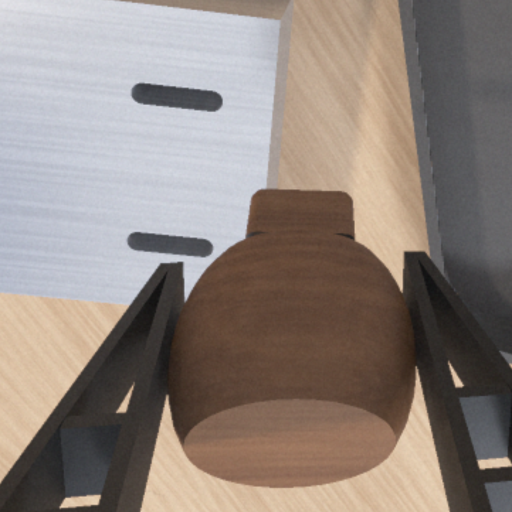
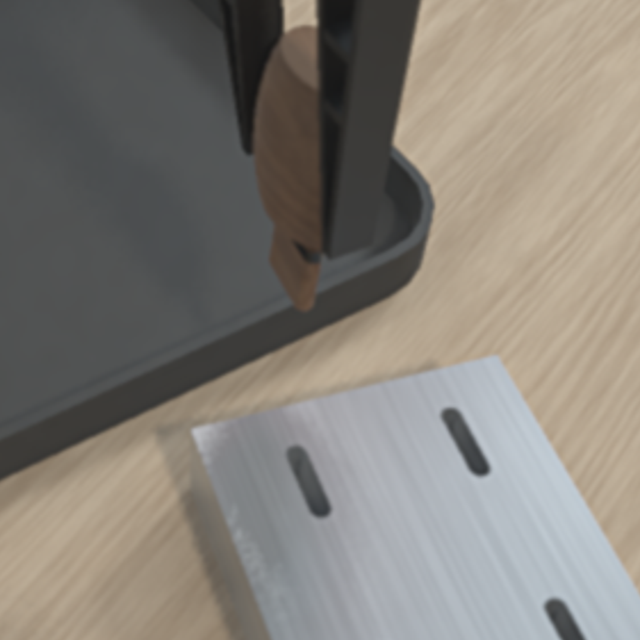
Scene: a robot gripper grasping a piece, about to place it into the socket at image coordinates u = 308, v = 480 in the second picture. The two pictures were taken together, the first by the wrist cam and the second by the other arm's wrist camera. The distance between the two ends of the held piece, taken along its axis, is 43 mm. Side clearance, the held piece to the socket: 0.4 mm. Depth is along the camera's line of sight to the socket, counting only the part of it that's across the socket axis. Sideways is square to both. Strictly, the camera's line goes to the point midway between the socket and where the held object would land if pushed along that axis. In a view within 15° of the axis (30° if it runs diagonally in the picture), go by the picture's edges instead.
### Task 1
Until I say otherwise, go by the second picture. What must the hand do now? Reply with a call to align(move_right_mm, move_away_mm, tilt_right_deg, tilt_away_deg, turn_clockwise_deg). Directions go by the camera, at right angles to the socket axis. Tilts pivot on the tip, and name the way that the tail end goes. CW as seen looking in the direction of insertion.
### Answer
align(8.1, -25.1, -2, -8, 1)
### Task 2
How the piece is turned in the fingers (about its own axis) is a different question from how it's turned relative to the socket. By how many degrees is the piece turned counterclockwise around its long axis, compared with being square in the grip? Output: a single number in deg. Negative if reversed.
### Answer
-3
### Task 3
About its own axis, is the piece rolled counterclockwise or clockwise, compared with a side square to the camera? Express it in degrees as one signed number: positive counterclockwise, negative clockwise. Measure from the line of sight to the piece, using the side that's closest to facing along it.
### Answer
28
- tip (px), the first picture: [302, 198]
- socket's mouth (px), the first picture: [177, 97]
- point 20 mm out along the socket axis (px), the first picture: [142, 145]
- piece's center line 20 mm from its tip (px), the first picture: [298, 288]
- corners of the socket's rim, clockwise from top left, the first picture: [131, 81], [222, 91], [221, 113], [131, 102]
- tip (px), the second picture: [290, 283]
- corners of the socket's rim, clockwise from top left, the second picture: [282, 448], [303, 443], [335, 514], [313, 520]
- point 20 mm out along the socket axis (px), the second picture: [319, 414]
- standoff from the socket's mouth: 2.43 cm
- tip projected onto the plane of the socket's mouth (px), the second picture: [280, 370]
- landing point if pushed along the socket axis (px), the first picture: [317, 132]
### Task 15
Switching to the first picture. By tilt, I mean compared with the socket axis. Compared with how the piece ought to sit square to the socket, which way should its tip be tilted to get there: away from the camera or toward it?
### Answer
Away from the camera
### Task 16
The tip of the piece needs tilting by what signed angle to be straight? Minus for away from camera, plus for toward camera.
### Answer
-3°
